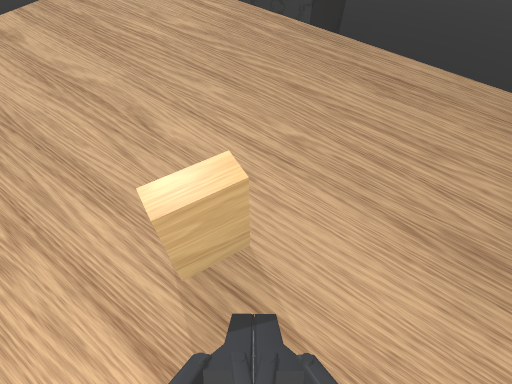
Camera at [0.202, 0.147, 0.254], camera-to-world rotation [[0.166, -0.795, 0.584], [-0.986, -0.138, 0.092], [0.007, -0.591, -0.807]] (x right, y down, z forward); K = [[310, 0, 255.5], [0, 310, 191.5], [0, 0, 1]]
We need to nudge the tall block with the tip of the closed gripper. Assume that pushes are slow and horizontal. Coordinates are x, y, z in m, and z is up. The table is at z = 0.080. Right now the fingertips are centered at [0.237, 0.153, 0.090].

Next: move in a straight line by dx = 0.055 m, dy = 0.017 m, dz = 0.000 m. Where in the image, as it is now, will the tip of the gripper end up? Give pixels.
[241, 228]

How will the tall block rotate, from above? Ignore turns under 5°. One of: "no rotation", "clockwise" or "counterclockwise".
counterclockwise

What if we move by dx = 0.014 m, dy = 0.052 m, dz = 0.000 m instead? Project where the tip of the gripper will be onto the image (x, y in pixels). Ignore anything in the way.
[163, 285]

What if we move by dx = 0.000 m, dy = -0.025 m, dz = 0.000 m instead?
[305, 339]

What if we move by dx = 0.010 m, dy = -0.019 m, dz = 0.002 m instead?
[293, 313]

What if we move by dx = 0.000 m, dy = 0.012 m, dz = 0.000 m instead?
[230, 325]

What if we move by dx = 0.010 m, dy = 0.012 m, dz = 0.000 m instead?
[234, 305]

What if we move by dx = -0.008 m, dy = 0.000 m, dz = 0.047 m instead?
[250, 323]
